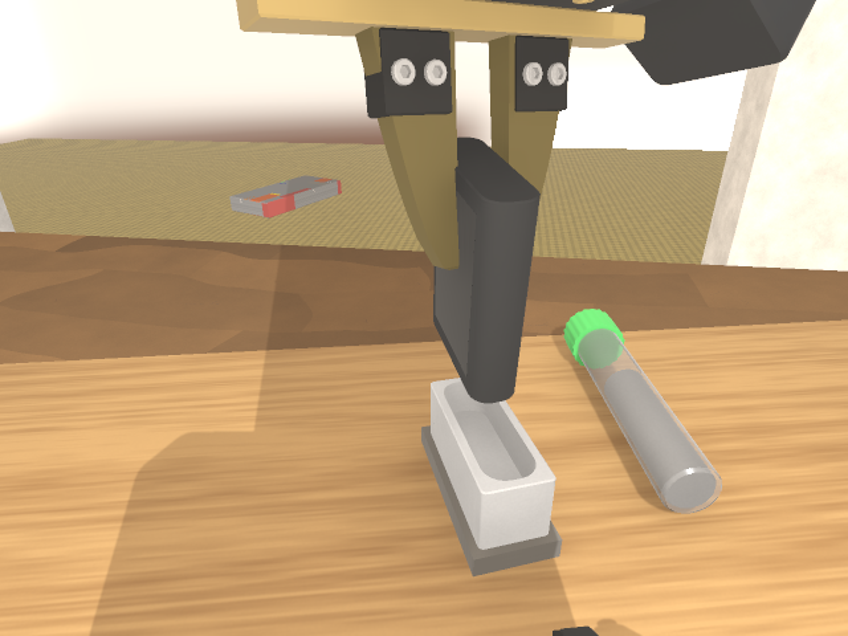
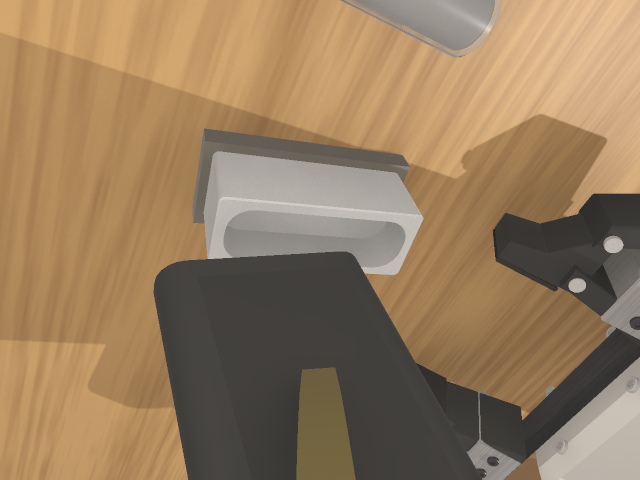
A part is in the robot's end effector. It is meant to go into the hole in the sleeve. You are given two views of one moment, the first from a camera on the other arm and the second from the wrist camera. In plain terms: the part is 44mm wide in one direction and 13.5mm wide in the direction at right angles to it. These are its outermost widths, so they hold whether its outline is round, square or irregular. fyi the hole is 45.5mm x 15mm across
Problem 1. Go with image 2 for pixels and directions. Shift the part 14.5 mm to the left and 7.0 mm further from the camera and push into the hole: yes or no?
No. That move goes the wrong way. Swing the part's rear end 7.2 degrees to the left and 5.2 degrees nearer to the camera, pivoting on its leading end. Shift the part 14.5 mm to the right and 7.0 mm further from the camera. Then slide it straight in.
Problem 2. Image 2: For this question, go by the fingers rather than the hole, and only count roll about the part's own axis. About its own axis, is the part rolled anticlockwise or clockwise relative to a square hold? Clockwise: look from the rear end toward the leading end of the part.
clockwise
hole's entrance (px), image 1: [485, 424]
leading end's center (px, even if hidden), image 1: [470, 353]
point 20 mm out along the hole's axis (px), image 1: [488, 365]
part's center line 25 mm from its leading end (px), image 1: [475, 282]
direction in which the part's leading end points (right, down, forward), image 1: [0.00, 0.81, 0.59]
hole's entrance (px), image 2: [318, 241]
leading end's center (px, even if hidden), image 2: [261, 277]
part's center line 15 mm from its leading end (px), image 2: [282, 332]
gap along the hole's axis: 14.4 mm
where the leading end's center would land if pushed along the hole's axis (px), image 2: [253, 234]
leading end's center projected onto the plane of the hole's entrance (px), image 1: [469, 392]
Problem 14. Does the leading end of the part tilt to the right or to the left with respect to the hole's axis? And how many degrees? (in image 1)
left, 1.4 degrees
